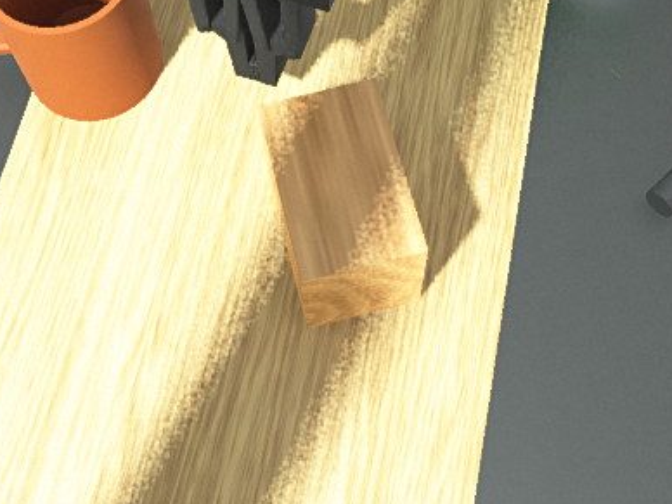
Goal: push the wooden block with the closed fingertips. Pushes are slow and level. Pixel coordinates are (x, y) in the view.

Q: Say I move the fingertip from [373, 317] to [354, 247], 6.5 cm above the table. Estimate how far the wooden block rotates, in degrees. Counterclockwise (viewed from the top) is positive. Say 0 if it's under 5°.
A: 0
